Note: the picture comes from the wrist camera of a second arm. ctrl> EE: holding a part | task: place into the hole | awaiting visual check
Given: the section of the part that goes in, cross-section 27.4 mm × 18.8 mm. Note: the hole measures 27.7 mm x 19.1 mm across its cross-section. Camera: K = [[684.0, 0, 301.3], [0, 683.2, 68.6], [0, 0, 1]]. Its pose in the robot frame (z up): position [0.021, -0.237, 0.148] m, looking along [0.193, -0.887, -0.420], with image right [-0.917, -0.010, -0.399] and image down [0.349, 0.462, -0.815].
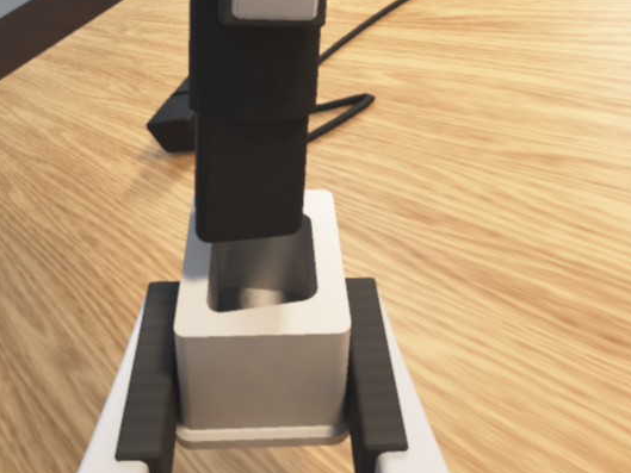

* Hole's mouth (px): [262, 253]
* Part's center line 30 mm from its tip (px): [251, 52]
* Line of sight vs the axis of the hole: 47.4°
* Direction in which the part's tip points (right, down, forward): [-0.05, 0.97, 0.23]
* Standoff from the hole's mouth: 5.9 mm
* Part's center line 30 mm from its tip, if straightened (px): [243, 66]
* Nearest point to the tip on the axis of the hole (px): [262, 228]
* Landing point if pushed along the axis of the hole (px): [246, 233]

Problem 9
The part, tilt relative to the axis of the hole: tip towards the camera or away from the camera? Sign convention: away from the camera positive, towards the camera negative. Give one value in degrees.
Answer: -14.1

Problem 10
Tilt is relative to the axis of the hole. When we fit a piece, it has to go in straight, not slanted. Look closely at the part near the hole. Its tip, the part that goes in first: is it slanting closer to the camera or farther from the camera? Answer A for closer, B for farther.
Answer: A

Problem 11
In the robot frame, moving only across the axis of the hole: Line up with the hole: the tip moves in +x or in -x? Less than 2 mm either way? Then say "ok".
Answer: -x

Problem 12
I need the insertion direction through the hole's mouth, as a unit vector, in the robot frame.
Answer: [0.42, 0.00, -0.91]

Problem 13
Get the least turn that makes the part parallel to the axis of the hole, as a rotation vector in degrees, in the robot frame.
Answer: [-13, 2, -6]

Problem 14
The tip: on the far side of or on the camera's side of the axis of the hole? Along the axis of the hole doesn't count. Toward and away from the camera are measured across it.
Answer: Far side

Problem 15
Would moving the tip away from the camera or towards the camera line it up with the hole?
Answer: Towards

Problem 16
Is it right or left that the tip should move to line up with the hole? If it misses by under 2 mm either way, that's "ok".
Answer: Right

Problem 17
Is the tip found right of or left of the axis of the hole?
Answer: Left

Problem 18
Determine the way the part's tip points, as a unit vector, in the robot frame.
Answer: [0.43, 0.25, -0.87]

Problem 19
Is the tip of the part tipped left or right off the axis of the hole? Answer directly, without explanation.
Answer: Left

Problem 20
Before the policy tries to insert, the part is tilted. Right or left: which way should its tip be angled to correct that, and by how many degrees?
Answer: Right, 2.6 degrees

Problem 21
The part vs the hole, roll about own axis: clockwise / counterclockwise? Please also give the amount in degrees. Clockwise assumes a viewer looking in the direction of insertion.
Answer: Counterclockwise, 5.3°

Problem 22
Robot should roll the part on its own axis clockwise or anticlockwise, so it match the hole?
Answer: clockwise
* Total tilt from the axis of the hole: 14.3°
